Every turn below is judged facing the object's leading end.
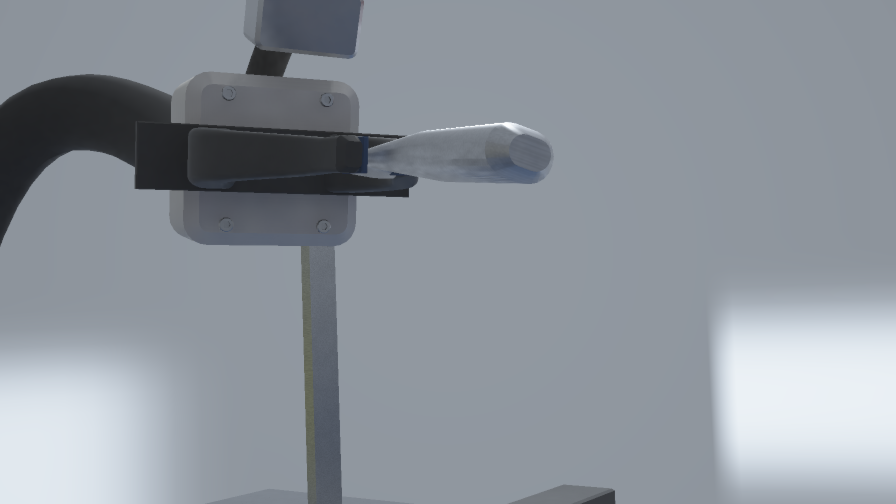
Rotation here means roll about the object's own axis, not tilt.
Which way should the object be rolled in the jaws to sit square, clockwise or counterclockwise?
Counterclockwise
